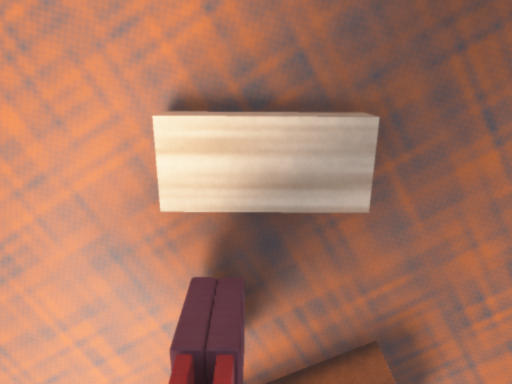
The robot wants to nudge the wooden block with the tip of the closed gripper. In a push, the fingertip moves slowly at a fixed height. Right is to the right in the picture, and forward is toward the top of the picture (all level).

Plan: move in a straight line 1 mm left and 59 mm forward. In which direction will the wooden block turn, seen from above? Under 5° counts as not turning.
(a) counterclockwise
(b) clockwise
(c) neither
b

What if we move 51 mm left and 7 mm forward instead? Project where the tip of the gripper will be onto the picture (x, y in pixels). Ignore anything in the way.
(35, 292)
